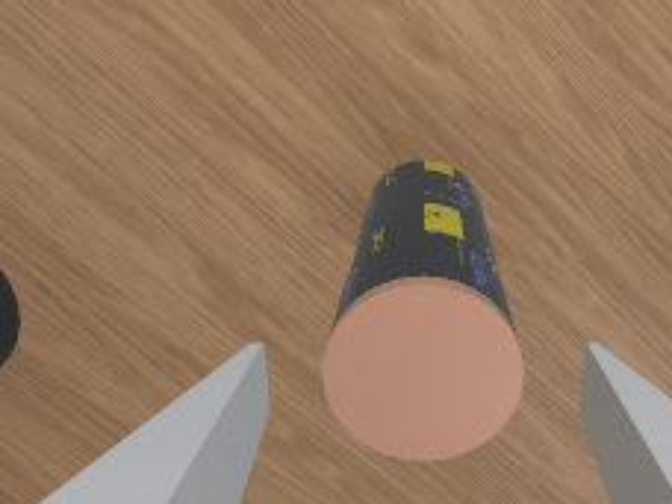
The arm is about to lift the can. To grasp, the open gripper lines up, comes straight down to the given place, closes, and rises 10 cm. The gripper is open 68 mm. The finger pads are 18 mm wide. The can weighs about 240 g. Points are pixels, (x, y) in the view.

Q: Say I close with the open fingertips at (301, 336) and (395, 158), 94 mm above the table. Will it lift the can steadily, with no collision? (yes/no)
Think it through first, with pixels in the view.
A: Way in: clear.
The fingers overlap it by 40 mm from their tips.
They meet a corner or a slope.
That's too steep for friction to hold.
Answer: no
